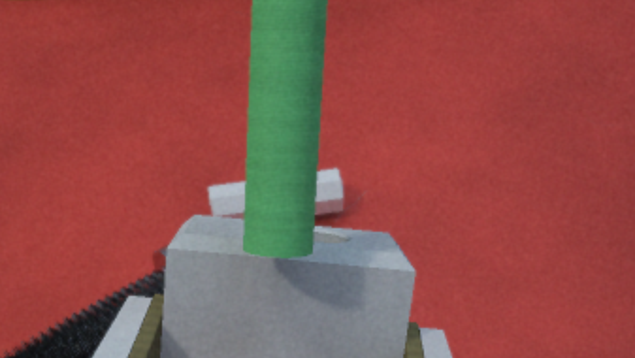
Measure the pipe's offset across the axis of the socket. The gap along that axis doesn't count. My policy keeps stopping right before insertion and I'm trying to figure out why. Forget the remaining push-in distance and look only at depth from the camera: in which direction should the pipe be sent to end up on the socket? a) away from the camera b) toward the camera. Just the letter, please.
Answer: a
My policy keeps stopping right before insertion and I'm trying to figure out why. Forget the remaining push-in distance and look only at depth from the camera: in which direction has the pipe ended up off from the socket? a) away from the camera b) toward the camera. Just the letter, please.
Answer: b
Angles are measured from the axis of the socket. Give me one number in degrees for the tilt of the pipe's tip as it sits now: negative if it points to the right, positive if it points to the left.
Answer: -2.8°
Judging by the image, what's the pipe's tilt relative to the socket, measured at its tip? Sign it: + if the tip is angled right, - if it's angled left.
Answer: 2.8°
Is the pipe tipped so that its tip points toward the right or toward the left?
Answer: Its tip points toward the right.
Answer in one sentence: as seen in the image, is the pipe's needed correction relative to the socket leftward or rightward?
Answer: Its needed correction is rightward.
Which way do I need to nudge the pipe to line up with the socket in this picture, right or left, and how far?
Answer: Right, 4.2 mm
